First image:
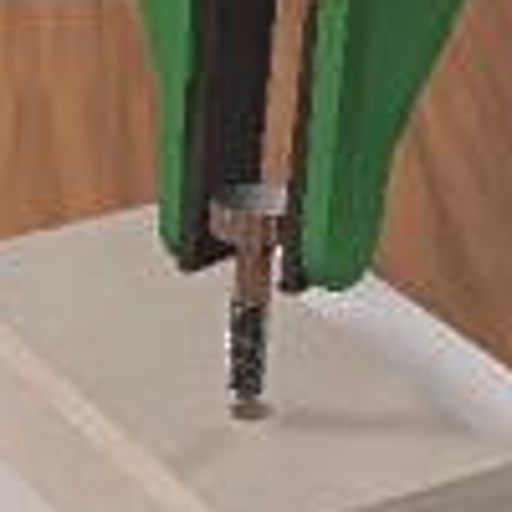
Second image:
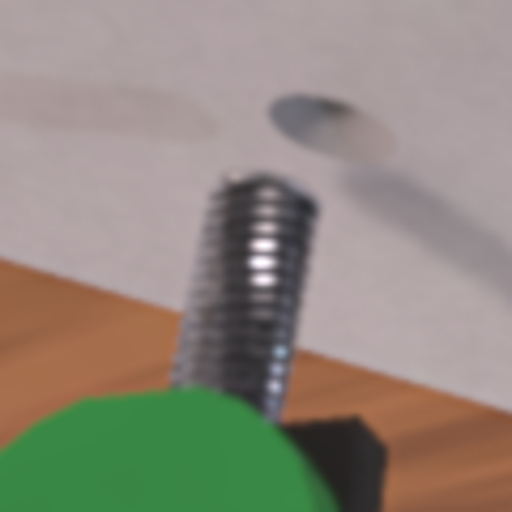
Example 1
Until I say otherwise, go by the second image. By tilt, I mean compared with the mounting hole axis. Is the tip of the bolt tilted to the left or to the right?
The tip is tilted to the left.

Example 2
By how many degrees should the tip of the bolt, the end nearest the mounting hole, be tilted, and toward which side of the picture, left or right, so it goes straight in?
6° to the right

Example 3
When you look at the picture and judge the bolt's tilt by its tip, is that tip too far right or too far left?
The tip is too far left.

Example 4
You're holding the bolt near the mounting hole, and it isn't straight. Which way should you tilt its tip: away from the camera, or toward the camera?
toward

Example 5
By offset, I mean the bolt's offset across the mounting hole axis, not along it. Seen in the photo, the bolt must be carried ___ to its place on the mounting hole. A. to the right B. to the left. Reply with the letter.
A

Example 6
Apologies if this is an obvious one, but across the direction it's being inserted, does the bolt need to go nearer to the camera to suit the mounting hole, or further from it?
nearer
